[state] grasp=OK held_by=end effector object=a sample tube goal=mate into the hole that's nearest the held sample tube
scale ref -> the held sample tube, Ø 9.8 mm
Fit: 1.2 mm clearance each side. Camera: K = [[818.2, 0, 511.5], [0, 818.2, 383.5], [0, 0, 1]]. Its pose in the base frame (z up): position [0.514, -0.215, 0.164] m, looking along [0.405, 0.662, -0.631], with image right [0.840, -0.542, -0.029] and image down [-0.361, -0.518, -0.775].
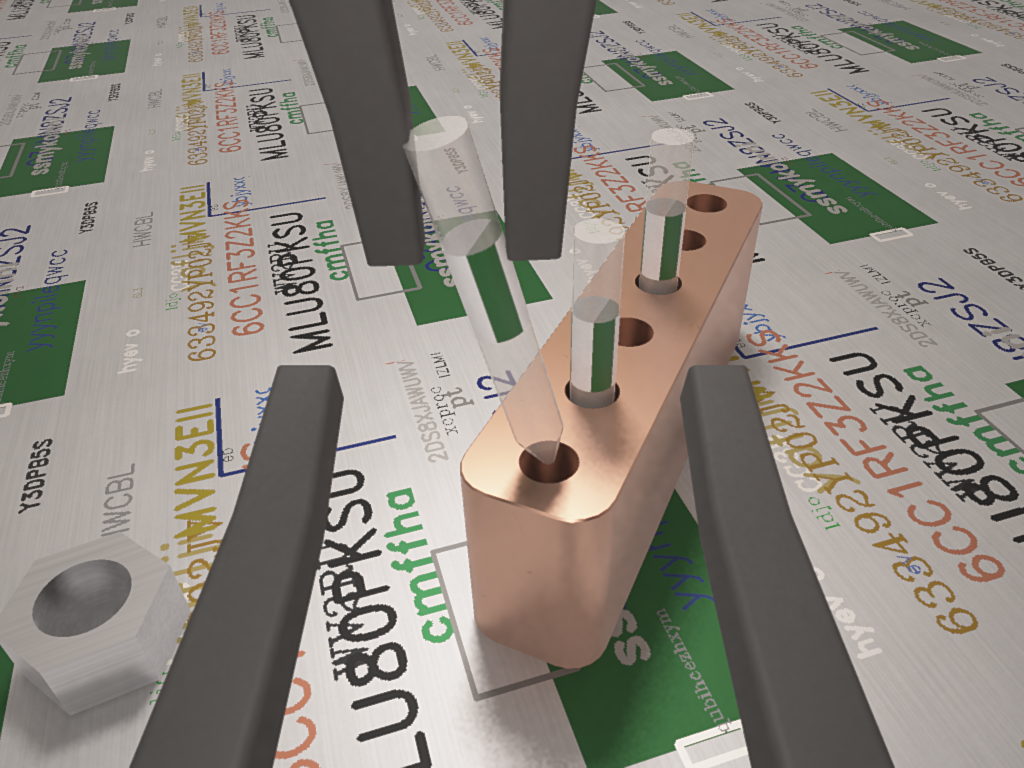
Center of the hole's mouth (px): (549, 461)
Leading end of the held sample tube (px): (548, 459)
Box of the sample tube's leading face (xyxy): [542, 455, 554, 464]
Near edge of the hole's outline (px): (549, 483)
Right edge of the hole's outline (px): (579, 461)
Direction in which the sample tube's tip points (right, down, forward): [0.26, 0.71, 0.66]
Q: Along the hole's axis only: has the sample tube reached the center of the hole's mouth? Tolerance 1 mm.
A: Yes
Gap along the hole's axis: 0.4 mm
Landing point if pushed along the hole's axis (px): (548, 461)
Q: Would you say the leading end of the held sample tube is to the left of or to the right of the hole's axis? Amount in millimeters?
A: 0.0 mm
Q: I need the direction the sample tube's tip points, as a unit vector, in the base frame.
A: [0.22, -0.07, -0.97]
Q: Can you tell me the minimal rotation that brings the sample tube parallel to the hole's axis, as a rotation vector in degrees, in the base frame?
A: [4, 13, 0]
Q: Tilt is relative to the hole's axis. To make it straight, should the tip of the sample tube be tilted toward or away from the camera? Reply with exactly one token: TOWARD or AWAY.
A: TOWARD
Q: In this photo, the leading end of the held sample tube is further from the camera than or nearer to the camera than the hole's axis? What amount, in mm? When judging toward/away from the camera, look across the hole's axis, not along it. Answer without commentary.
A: 0.0 mm
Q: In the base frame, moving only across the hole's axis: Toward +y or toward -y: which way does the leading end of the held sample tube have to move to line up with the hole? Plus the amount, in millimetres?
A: 0.0 mm
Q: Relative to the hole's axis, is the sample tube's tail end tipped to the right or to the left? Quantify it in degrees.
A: 13 degrees left
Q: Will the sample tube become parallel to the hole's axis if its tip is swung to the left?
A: Yes
